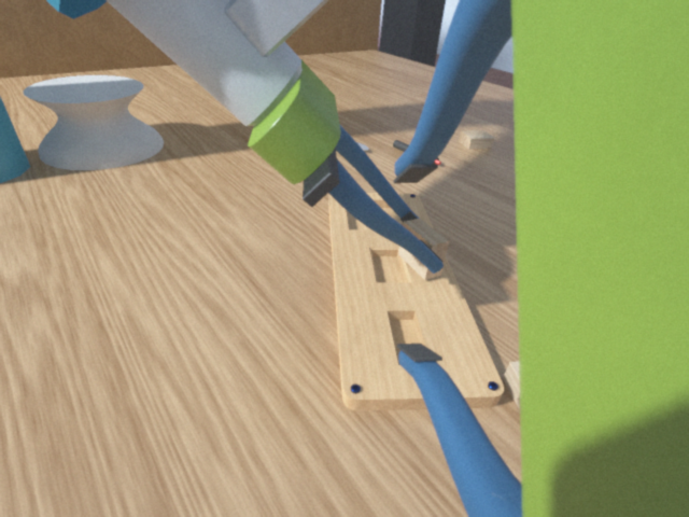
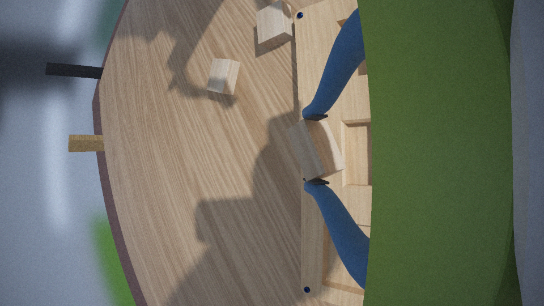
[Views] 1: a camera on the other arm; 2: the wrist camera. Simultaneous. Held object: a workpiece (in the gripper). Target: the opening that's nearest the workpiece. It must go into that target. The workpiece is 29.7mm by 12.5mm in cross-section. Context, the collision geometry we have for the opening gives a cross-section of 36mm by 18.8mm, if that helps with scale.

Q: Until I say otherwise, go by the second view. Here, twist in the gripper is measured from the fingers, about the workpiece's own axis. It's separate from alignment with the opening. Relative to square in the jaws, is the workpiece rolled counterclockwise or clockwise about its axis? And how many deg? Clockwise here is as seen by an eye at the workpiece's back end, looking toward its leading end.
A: 23 degrees counterclockwise
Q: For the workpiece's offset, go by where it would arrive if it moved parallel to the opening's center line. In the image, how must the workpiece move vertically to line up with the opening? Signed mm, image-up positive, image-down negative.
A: -3.7 mm
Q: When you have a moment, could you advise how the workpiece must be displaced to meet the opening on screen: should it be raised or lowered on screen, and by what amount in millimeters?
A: Lowered, 3.7 mm
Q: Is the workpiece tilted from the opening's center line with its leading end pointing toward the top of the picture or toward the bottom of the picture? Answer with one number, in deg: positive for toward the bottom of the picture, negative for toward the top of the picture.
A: -1
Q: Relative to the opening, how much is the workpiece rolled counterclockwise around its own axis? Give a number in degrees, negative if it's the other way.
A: +23
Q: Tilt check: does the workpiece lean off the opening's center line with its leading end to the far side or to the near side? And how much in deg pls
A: 0 degrees
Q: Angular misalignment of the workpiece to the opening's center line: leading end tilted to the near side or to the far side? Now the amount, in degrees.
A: 0 degrees
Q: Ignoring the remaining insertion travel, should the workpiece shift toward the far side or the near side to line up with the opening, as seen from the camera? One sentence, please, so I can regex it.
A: It should shift toward the near side.
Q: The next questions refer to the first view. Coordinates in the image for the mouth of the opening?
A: [389, 263]
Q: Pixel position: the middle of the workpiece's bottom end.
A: [419, 265]
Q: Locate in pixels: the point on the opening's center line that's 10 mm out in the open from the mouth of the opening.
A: [391, 250]
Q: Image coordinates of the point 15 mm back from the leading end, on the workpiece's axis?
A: [422, 245]
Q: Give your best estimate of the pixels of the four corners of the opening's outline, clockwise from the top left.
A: [371, 247], [398, 248], [408, 281], [378, 281]
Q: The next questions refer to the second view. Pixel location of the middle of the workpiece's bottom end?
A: [328, 148]
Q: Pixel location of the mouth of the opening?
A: [359, 154]
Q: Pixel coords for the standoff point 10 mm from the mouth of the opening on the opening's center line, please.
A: [352, 154]
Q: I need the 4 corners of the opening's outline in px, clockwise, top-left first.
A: [343, 123], [373, 120], [375, 186], [344, 185]
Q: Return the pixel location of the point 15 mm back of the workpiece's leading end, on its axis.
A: [315, 149]
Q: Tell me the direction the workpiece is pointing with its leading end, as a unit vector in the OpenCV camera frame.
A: [0.65, -0.04, 0.76]
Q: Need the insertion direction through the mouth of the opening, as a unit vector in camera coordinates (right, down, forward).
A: [0.65, -0.02, 0.76]
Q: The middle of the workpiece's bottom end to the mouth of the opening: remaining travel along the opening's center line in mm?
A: 1.5 mm
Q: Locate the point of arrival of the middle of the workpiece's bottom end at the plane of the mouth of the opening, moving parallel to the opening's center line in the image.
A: [329, 148]
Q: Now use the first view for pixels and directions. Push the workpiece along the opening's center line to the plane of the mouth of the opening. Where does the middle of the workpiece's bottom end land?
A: [418, 266]
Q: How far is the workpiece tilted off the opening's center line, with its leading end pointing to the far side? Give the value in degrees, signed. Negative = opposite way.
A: -1
